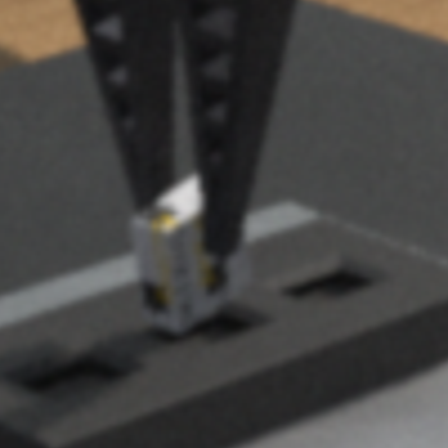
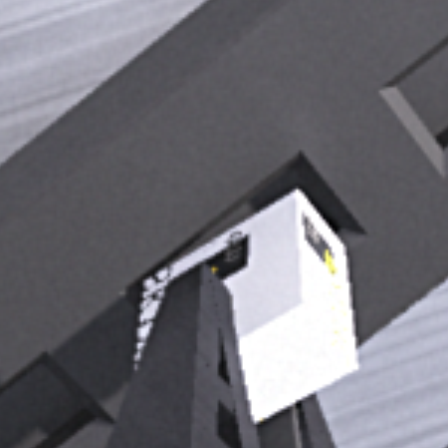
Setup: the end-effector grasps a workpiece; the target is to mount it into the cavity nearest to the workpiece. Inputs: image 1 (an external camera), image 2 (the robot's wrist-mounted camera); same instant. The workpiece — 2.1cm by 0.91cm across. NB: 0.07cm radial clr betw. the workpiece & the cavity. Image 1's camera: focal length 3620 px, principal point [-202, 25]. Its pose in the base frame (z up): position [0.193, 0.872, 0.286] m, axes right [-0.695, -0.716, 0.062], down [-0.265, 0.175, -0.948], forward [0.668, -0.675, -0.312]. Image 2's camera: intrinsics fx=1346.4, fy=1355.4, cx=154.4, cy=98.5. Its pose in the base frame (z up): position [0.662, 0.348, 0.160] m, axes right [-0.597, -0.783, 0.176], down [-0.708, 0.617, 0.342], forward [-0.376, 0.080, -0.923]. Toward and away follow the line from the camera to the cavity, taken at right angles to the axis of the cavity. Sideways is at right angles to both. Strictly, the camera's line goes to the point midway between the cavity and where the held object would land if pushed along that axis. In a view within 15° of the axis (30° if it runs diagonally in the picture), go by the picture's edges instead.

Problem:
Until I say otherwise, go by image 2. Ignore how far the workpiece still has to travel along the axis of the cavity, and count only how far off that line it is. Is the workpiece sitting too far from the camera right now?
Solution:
No
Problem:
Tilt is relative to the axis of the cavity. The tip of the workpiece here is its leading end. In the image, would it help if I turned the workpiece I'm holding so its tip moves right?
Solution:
No
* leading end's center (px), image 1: [198, 303]
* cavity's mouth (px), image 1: [205, 323]
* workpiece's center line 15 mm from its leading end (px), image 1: [189, 234]
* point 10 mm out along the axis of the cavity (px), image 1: [210, 274]
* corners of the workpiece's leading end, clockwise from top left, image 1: [147, 321], [215, 273], [249, 284], [181, 333]
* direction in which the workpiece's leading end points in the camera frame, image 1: [0.16, 0.89, 0.43]
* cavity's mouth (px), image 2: [245, 263]
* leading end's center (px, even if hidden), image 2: [243, 262]
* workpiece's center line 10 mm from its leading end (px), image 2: [242, 314]
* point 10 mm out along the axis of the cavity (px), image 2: [267, 305]
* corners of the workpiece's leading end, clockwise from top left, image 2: [151, 279], [296, 192], [337, 244], [193, 328]
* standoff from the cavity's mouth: 3 mm
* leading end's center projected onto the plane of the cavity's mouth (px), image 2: [236, 249]
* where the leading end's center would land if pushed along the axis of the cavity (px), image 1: [197, 319]
